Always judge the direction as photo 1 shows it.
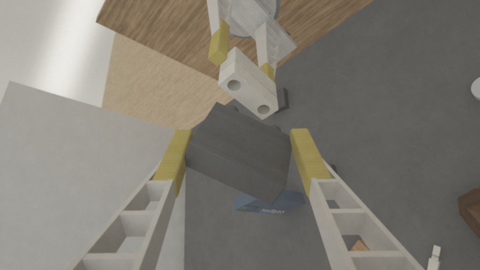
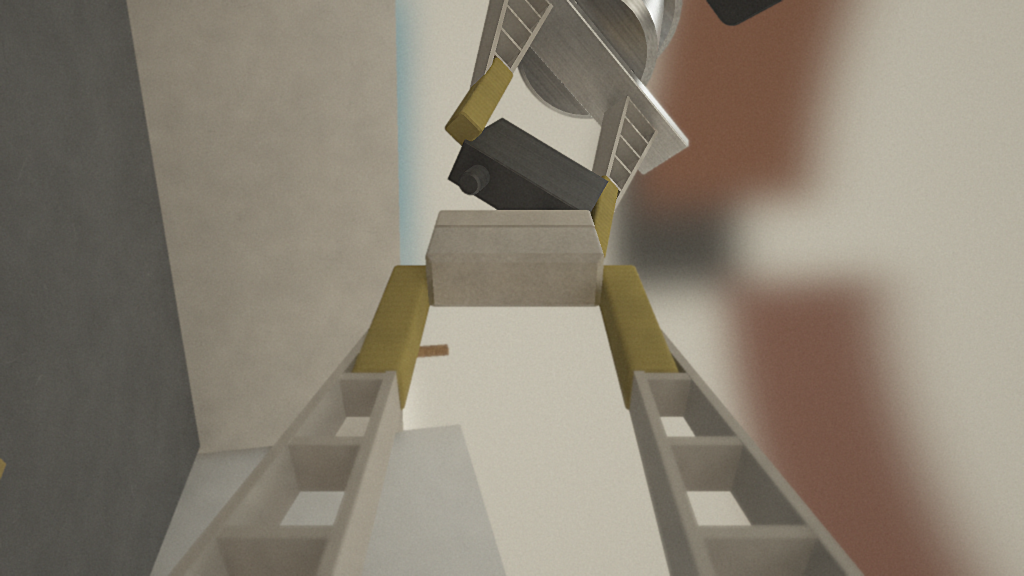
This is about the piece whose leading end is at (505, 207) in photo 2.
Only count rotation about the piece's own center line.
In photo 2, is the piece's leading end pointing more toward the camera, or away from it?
toward
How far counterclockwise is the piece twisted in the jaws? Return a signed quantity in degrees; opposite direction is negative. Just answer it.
-21
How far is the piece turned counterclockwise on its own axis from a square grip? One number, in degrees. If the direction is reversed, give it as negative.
-21
